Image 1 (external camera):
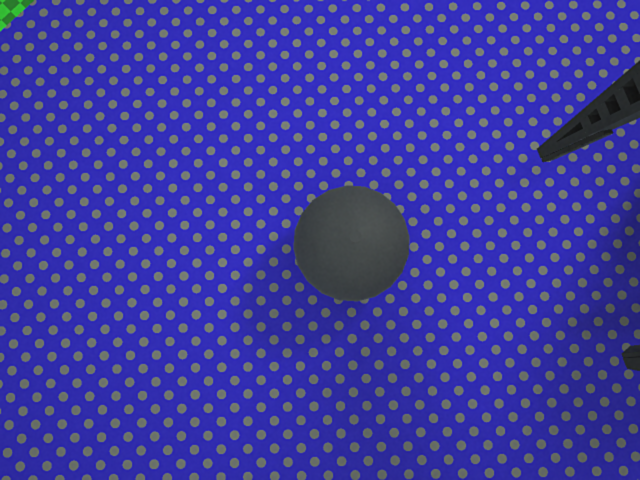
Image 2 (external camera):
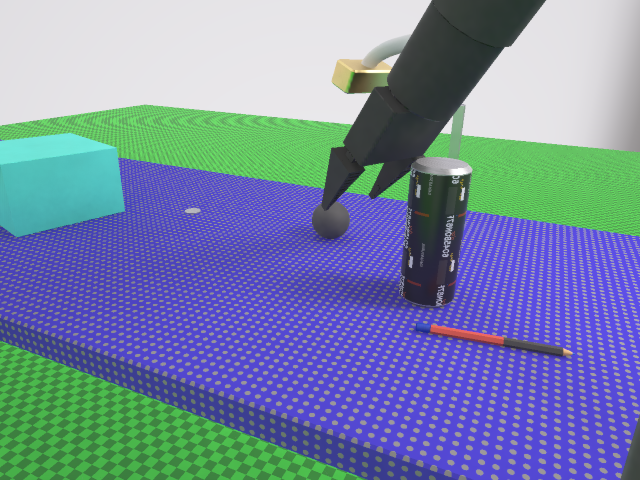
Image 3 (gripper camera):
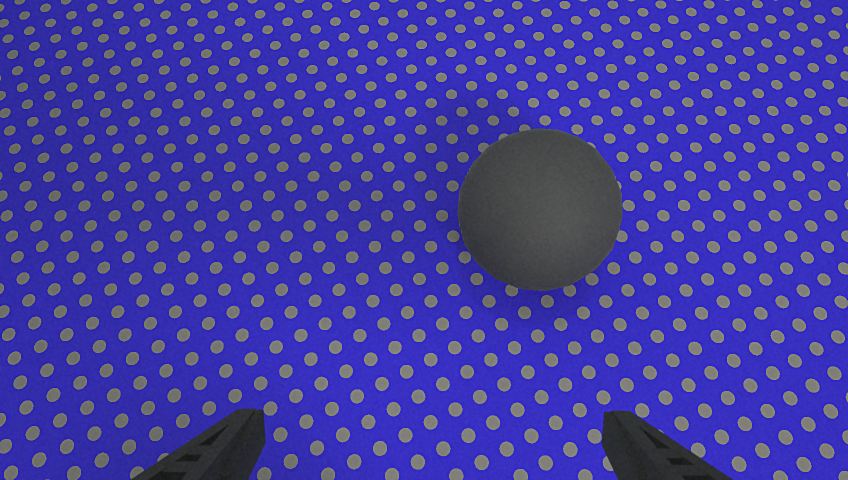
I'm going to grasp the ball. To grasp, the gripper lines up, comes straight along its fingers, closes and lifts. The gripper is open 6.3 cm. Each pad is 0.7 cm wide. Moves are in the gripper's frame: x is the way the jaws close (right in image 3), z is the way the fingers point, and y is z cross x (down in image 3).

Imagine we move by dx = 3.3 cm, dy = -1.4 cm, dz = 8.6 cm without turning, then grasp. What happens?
It's held firmly, and lifts cleanly.

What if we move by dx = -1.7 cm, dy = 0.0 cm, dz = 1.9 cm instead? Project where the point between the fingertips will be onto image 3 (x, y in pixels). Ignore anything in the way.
(354, 379)

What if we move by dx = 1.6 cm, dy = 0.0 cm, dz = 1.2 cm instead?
(511, 395)
